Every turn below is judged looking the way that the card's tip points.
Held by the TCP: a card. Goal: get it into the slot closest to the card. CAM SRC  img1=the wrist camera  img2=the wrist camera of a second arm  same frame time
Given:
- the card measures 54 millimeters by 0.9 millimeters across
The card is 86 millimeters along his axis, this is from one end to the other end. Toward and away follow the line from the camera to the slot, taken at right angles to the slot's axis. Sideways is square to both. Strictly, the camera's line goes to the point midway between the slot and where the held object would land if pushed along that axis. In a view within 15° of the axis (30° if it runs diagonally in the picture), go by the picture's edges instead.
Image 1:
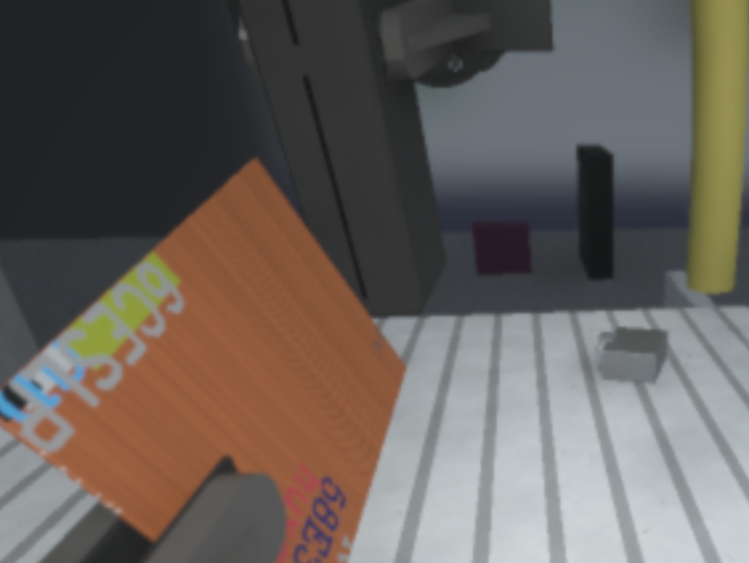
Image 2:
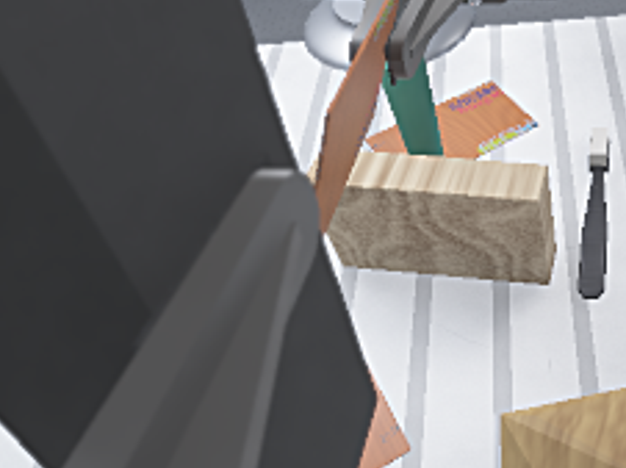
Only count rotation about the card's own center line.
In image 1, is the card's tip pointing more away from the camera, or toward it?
Away
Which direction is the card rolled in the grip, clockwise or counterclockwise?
Counterclockwise
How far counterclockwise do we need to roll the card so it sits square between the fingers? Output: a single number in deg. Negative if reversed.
-20
